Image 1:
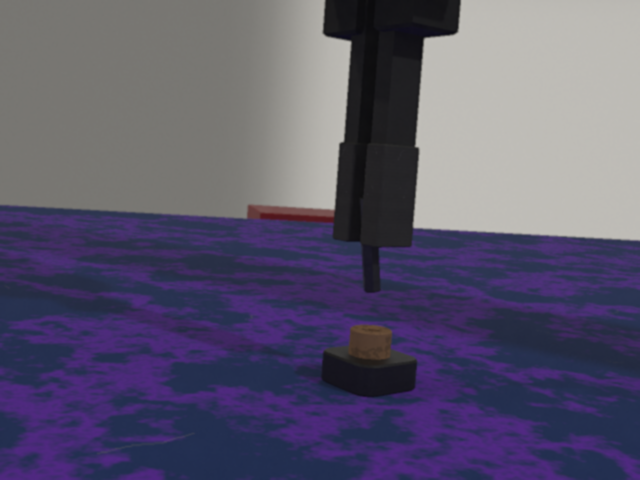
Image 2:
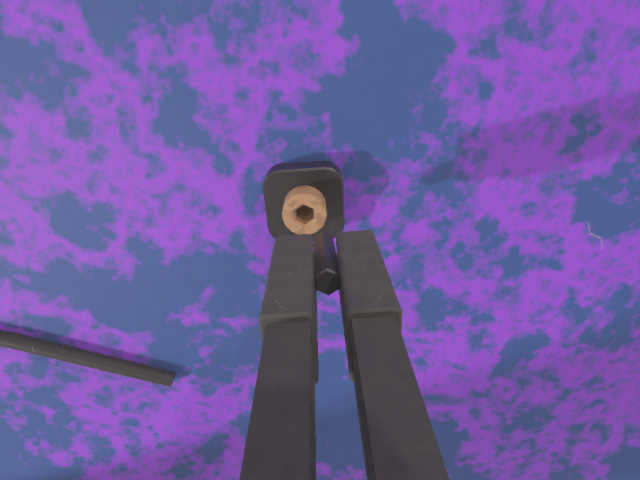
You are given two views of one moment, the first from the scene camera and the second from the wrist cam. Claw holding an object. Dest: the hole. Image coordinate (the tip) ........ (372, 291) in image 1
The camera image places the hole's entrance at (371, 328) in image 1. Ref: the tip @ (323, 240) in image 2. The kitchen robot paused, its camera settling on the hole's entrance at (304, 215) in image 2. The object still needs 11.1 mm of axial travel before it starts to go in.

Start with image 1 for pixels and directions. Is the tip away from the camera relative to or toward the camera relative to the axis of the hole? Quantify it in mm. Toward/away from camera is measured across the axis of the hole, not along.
away, 6.1 mm
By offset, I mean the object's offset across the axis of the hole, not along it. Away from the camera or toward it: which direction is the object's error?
Away from the camera.
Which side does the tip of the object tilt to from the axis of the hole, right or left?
right
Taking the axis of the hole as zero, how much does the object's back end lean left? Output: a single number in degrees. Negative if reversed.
7
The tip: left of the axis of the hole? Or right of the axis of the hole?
left
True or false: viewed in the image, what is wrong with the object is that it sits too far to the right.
False
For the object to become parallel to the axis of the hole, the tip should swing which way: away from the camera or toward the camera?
toward
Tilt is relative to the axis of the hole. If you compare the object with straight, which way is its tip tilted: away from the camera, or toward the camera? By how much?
Away from the camera, 5 degrees
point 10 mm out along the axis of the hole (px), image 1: (373, 297)
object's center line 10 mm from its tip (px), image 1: (370, 261)
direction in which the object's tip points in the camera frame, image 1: [0.06, 0.98, 0.18]
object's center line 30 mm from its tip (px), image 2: (327, 281)
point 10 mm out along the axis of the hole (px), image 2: (304, 228)
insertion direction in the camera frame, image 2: [-0.02, -0.42, 0.91]
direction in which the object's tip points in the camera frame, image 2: [-0.02, -0.27, 0.96]
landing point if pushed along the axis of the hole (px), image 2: (322, 225)
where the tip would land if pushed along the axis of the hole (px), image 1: (369, 324)
